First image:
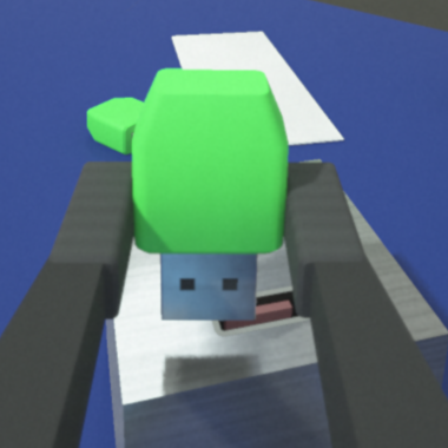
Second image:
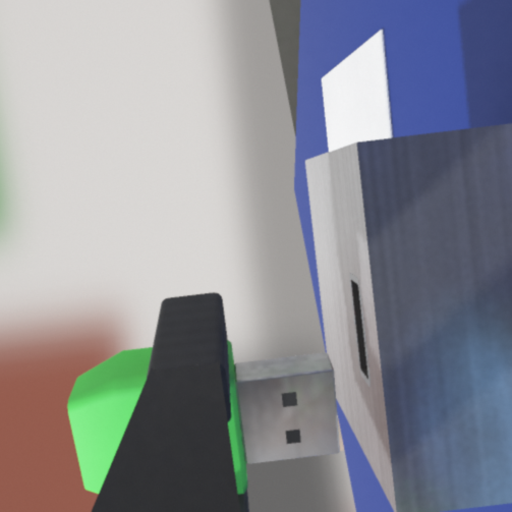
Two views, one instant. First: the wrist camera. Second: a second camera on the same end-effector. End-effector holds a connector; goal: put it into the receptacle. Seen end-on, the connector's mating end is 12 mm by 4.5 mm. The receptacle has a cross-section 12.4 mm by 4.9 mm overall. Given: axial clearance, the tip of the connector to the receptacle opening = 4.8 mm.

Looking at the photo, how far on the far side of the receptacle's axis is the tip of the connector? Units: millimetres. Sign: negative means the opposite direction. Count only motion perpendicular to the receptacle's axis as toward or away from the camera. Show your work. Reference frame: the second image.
The second image: tip at x=334, y=402, receptacle at x=359, y=328
The first image: tip at x=208, y=308, receptacle at x=260, y=310
Let g be the gap along the axis, d the offset away from the second image's camera, and s the offset downward in the second image
s ≈ 8.7 mm
In the second image it looks 4.6 mm out along the axis: 0.98 g + 0.18 d - 0.01 s = 4.6
In the first image it looks -6.7 mm across the axis (right is positive): -0.6 d - 0.8 s = -6.7
Solving: g = 4.9 mm, d = -0.4 mm
Answer: -0.4
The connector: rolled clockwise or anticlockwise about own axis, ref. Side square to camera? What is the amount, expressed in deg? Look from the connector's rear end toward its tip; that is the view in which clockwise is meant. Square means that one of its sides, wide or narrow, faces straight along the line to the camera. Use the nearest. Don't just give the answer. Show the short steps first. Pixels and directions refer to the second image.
Across its tip, its midline runs from x=330, y=360 to x=337, y=442
Square to the camera, that would run from x=326, y=354 to x=342, y=452
So it's rolled about 34° clockwise
Answer: 34° clockwise
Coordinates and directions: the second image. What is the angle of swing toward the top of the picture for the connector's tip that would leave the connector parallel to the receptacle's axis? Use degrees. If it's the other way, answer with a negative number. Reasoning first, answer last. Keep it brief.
Tip at x=334, y=402
30 mm back along its center line: x=97, y=430
If it were straight, that would be at x=97, y=430
The difference has a component of 0.0 px toward the top of the picture
At about 8.33 px/mm, that's 0.0 / 8.33 = 0.0 mm
Its rear end leans asin(0.0 / 30) = 0° that way
Answer: 0
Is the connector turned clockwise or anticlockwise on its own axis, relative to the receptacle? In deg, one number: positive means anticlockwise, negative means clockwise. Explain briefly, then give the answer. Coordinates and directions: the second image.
Across its tip, its midline runs from x=330, y=360 to x=337, y=442
Matched to the receptacle, that would run from x=328, y=355 to x=339, y=448
So it's rolled about 13° clockwise
Answer: -13
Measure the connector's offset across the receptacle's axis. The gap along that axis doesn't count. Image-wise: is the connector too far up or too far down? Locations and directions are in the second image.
Too far down
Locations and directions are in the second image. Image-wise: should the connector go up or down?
Up
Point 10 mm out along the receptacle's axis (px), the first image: x=262, y=249
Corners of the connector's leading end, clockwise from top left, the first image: x=163, y=295, x=253, y=295, x=255, y=321, x=160, y=322
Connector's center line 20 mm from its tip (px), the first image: x=210, y=172
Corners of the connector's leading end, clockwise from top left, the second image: x=327, y=351, x=334, y=369, x=340, y=454, x=333, y=431
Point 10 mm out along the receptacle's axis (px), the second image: x=283, y=337
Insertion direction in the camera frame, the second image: [0.99, -0.12, 0.00]
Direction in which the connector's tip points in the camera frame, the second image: [0.99, -0.12, 0.00]
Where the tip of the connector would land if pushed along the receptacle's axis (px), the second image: x=372, y=397
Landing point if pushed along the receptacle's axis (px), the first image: x=207, y=338
